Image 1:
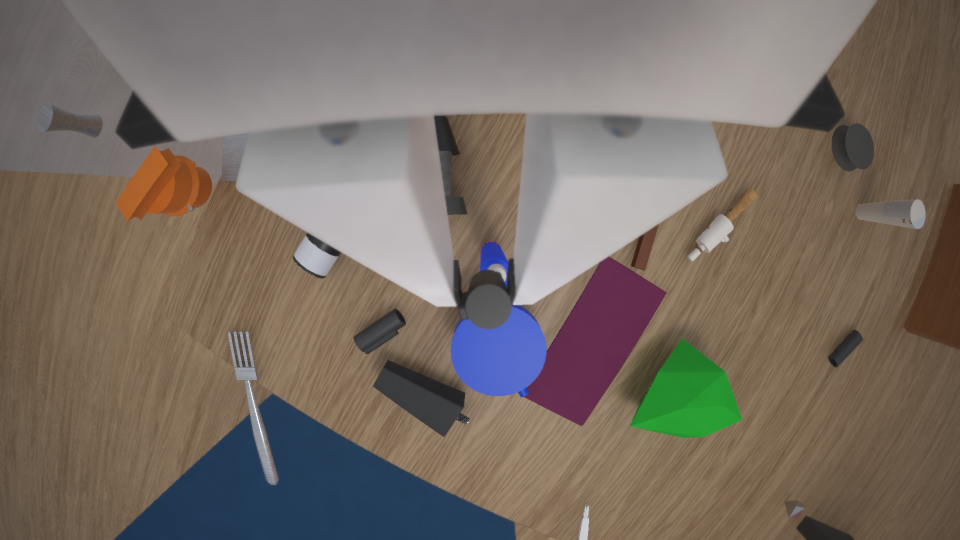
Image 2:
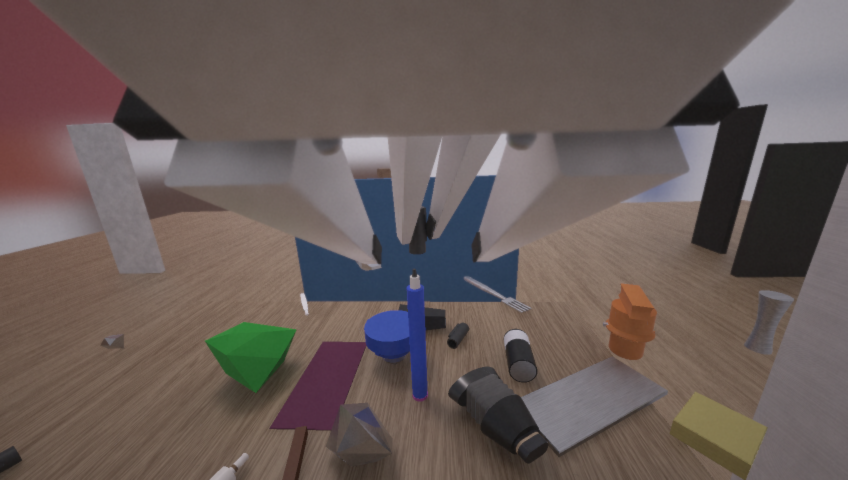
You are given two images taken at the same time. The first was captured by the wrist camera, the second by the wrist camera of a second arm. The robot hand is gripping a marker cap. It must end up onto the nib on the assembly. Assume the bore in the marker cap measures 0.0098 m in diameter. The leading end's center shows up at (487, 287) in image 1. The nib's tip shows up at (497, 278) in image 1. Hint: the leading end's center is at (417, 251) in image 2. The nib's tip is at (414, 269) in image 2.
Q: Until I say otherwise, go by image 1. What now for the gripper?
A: Move the marker cap 4.1 mm right and 1.2 mm up in the image. Then slide it straight on.
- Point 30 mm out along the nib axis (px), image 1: (500, 291)
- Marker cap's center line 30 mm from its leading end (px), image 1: (488, 303)
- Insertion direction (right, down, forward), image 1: [0.01, -0.12, 0.99]
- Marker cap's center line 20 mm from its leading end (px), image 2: (416, 227)
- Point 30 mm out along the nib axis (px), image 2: (412, 232)
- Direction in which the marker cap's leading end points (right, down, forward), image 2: [0.03, 0.96, 0.29]
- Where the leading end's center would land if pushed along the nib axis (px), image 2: (418, 267)
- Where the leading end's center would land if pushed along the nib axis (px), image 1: (486, 282)

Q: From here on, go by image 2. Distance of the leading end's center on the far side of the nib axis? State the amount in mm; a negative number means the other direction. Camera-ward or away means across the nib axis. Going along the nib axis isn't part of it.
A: 2.8
